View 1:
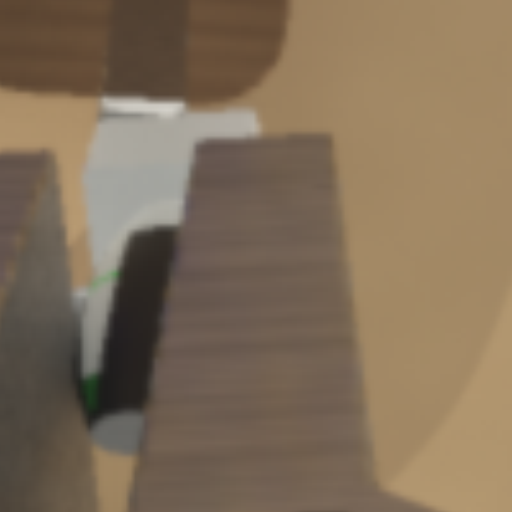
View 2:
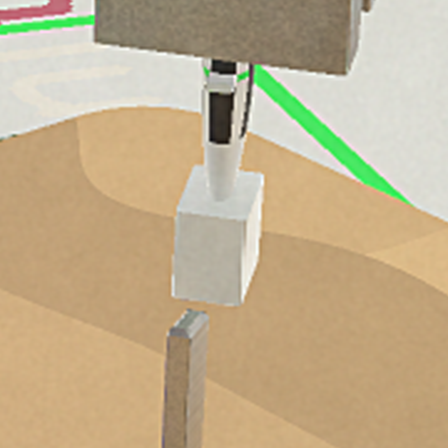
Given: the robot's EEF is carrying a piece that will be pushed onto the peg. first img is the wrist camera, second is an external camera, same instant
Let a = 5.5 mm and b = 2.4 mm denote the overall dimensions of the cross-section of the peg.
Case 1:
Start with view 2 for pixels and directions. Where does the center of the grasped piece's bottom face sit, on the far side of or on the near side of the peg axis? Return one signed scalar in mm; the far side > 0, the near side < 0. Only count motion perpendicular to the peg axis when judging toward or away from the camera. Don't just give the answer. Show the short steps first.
View 2: leading end at [214, 280], peg at [188, 319]
View 1: leading end at [181, 164], peg at [142, 122]
Let g be the gap along the axis, d the offset away from view 2's camera, and s the offset to the right in view 2
s ≈ 2.2 mm
In view 2 it looks 3.8 mm out along the axis: 0.91 g + 0.43 d = 3.8
In view 1 it looks 2.6 mm across the axis (right is positive): 0.95 d + 0.32 s = 2.6
Solving: g = 3.2 mm, d = 2.0 mm
So: 2.0
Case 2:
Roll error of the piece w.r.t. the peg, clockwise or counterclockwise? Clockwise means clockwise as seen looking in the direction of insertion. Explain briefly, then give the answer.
Across its leading end, its midline runs from [179, 275] to [249, 284]
Matched to the peg, that would run from [180, 272] to [248, 287]
So it's rolled about 9° counterclockwise
So: Counterclockwise
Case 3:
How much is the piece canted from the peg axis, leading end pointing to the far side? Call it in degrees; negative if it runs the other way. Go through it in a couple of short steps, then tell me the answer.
If it were straight, the piece would be seen about 65° from end-on
It's seen about 62° from end-on
Its back end leans 65 - 62 = 3° to the near side, so its leading end points to the far side
So: 3
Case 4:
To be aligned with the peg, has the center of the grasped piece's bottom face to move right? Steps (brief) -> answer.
Leading end at [214, 280], peg at [188, 319]
Gap along the axis ≈ 3.3 mm
Pushed straight on, it lands at [212, 311]
Its miss has a component of 24.0 px right
Scale that way ≈ 10.72 px/mm
Offset = 24.0 / 10.72 = 2.2 mm
So: No
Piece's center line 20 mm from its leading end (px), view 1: [157, 288]
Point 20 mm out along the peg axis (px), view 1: [134, 229]
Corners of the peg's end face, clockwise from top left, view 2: [187, 307], [206, 310], [189, 331], [170, 328]
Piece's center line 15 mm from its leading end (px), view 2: [224, 136]
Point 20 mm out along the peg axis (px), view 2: [198, 121]
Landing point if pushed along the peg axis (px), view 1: [182, 147]
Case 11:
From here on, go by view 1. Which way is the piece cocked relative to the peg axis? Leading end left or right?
Right
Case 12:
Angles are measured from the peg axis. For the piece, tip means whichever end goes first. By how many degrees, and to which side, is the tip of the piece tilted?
3° to the right
